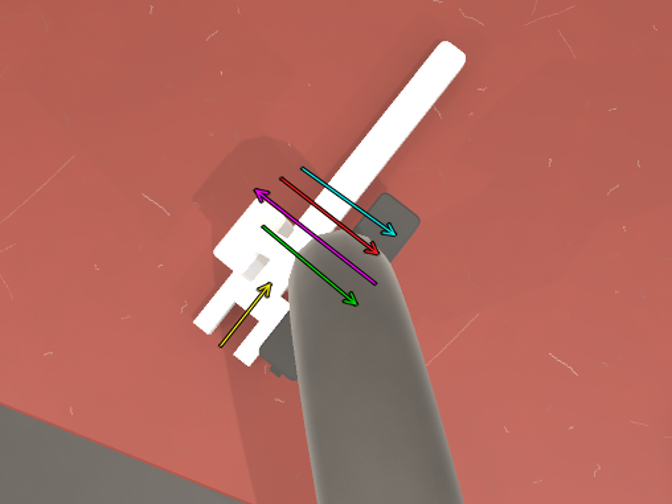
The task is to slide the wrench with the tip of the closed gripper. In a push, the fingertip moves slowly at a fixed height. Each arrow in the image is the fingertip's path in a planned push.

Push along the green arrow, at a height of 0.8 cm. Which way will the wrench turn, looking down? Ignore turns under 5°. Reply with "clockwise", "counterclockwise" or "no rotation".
counterclockwise
